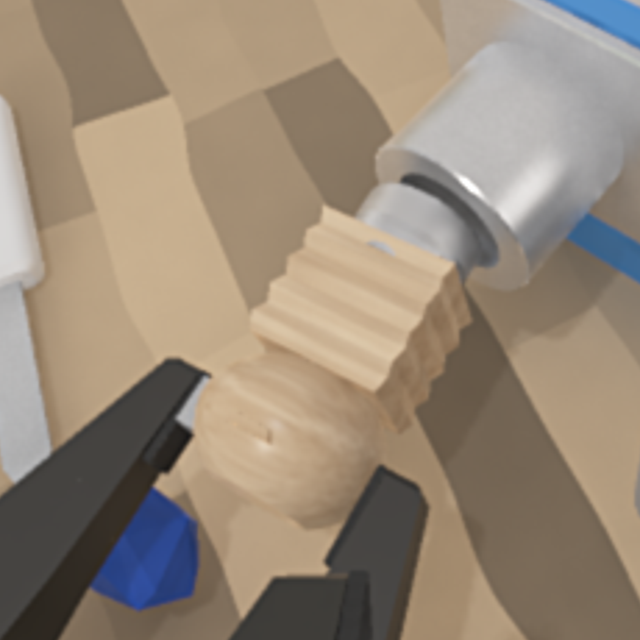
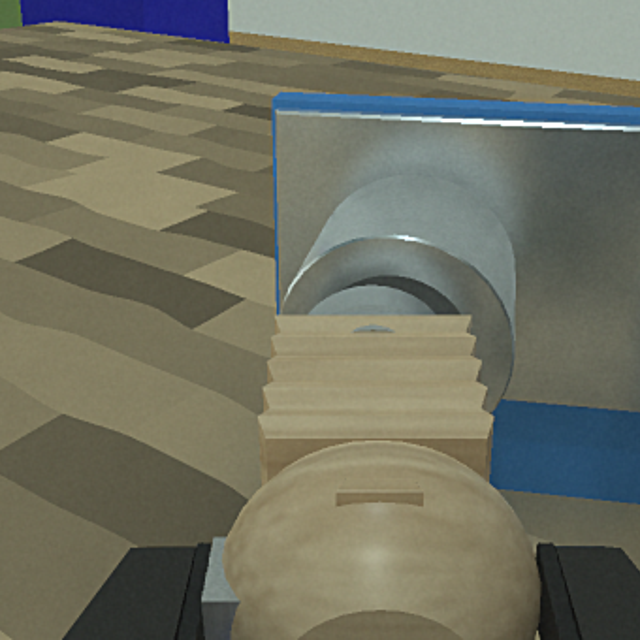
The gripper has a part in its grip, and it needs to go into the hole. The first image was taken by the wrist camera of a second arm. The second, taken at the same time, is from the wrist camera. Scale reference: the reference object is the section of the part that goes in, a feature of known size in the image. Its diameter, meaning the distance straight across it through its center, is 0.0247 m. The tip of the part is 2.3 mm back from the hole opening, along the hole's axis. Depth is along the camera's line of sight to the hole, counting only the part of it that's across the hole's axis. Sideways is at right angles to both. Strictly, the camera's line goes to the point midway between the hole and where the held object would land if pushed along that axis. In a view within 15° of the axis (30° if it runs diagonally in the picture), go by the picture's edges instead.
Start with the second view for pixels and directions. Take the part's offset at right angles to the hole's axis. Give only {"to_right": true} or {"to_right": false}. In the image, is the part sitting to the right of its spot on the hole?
{"to_right": false}

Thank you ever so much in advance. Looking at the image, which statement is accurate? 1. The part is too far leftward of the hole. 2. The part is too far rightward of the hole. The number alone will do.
1

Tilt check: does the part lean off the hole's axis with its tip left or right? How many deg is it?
Left, 10 deg

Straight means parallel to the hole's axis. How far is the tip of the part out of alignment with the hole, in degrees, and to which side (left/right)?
10 degrees, left

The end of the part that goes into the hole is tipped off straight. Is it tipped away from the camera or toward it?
toward
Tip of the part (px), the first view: (428, 220)
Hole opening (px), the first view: (448, 221)
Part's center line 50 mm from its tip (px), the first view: (286, 447)
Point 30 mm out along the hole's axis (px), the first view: (344, 333)
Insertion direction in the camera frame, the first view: [0.61, -0.66, 0.44]
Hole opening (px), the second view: (393, 348)
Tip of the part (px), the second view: (371, 350)
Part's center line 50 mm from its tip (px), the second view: (377, 605)
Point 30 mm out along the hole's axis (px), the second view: (363, 456)
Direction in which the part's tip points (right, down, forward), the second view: [0.00, -0.39, 0.92]
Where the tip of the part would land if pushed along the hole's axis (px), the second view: (373, 343)
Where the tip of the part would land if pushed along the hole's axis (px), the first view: (436, 212)

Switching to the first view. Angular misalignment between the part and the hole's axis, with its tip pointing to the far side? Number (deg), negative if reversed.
0
